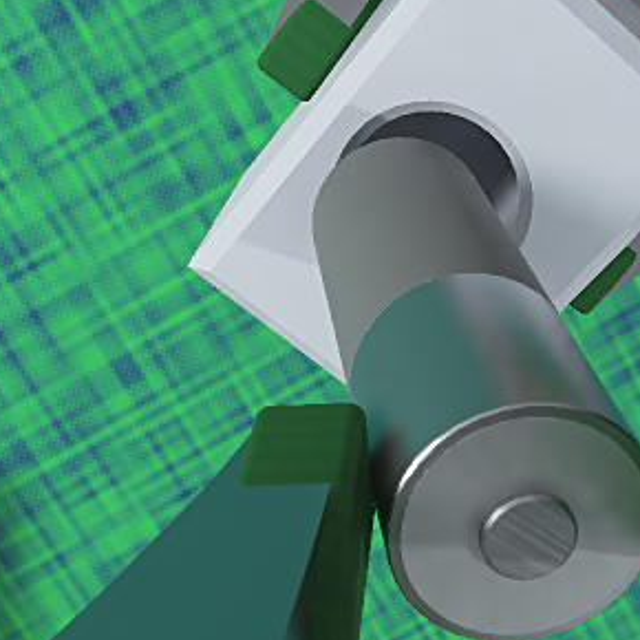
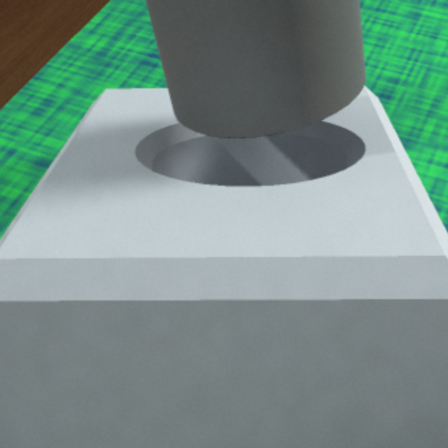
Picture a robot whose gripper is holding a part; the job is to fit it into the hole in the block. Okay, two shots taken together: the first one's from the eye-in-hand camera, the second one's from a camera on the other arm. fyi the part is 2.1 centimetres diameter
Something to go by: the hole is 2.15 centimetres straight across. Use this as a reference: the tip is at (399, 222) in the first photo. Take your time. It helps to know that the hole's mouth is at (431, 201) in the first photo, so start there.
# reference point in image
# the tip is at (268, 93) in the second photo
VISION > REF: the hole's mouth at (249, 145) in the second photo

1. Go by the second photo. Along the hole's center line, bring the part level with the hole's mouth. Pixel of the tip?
(268, 137)
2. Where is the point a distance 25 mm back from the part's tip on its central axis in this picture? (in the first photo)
(431, 301)
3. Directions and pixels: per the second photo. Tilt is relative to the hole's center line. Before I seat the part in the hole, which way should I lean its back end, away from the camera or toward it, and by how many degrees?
Away from the camera, by 10 degrees.
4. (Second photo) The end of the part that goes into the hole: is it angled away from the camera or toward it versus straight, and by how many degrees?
Away from the camera, 10°
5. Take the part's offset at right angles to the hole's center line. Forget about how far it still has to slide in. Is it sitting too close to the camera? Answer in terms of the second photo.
No
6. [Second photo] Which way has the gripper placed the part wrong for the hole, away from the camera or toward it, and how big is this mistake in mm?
Away from the camera, 3 mm.
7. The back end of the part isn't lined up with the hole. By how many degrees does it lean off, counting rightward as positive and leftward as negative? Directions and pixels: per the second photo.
-9°
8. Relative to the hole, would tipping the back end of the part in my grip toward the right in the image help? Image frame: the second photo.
Yes
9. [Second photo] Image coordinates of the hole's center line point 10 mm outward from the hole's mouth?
(248, 50)
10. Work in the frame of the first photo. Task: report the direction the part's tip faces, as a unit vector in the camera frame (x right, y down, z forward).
[-0.18, -0.47, 0.86]
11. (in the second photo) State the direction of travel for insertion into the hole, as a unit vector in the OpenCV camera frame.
[0.02, 0.87, 0.50]
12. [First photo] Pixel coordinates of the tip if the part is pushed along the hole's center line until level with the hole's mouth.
(402, 208)
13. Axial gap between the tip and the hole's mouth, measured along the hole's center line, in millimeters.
5 mm
